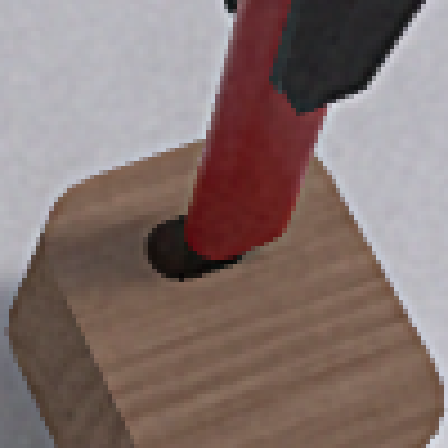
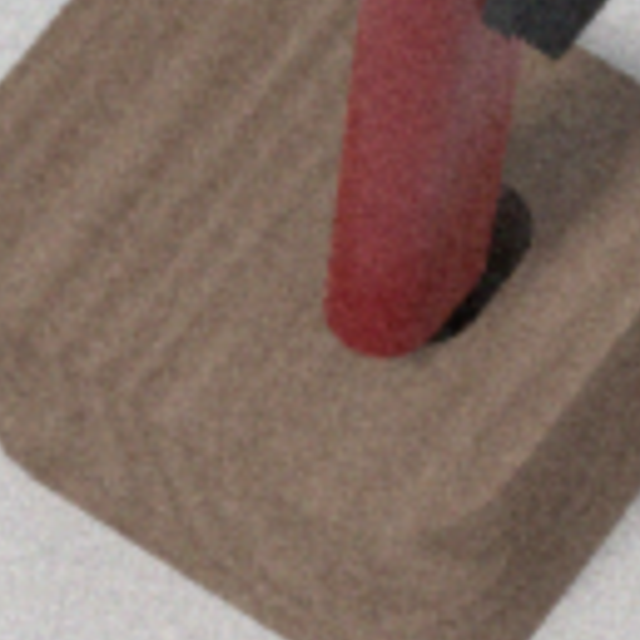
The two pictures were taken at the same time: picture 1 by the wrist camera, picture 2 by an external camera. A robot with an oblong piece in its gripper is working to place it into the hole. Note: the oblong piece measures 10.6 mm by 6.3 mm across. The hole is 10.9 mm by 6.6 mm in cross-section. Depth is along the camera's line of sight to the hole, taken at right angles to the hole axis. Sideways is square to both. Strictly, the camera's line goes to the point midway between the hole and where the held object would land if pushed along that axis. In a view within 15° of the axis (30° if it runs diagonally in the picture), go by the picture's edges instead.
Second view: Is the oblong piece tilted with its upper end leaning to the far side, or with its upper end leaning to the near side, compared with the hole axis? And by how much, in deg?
Far side, 0.9 deg
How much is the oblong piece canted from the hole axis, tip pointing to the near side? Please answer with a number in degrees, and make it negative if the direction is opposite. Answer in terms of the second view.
0.9
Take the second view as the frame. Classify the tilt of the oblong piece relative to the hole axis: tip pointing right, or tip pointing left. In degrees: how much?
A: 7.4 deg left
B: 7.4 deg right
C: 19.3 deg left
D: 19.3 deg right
A
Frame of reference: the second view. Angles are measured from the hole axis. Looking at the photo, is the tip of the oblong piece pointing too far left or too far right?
It's pointing too far left.
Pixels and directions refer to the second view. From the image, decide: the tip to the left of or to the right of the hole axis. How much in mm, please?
Left, 2.5 mm
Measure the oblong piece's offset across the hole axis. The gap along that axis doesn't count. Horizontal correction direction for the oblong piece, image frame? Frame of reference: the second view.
right
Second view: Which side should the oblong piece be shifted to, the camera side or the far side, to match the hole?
The far side, 2.2 mm.
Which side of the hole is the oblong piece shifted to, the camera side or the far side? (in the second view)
The camera side, 2.2 mm.
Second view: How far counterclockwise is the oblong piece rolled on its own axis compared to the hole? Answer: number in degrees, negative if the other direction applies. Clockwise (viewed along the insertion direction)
0.0
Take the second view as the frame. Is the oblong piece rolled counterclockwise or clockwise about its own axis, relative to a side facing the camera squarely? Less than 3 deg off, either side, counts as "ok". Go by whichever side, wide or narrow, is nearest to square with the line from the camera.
Clockwise
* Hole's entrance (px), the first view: [197, 243]
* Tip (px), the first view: [236, 223]
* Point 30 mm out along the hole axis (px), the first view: [285, 94]
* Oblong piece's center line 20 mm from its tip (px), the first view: [268, 116]
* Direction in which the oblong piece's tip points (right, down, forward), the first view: [0.05, 0.47, 0.88]
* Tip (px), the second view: [405, 278]
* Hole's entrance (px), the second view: [449, 259]
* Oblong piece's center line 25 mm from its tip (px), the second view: [440, 45]
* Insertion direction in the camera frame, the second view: [-0.03, 0.47, 0.88]
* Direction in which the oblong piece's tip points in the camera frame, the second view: [-0.15, 0.50, 0.85]
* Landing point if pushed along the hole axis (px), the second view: [409, 302]
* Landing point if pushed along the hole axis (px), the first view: [228, 236]
